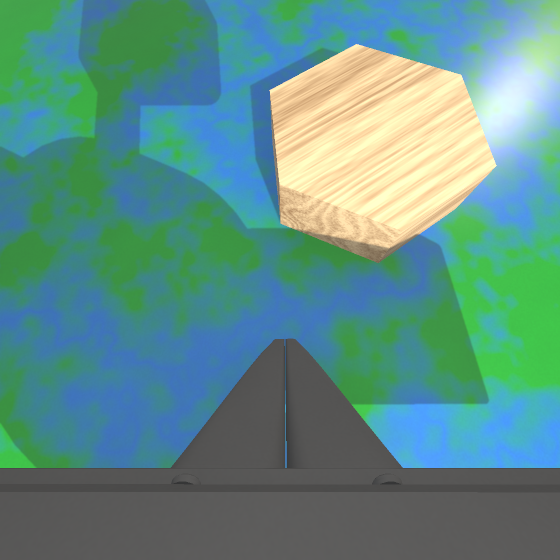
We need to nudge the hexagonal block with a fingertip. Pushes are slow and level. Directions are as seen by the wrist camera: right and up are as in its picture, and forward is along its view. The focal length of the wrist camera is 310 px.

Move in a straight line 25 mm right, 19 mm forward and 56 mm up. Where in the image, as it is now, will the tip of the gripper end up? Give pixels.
(345, 201)

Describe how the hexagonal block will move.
It slides along with almost no turn.

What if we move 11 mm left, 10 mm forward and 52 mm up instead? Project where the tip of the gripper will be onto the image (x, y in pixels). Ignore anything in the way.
(256, 204)

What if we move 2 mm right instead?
(291, 343)
